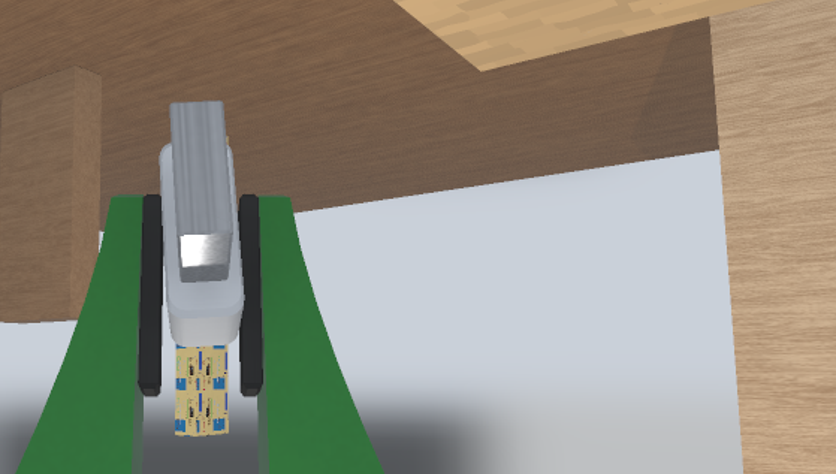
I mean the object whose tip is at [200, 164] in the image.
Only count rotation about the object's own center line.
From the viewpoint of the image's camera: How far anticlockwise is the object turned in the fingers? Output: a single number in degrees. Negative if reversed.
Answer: +4
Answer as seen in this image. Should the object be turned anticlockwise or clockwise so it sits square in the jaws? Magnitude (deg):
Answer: 4 degrees clockwise
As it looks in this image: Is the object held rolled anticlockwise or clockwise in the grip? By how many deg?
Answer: 4 degrees anticlockwise
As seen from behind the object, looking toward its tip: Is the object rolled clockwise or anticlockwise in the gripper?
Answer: clockwise
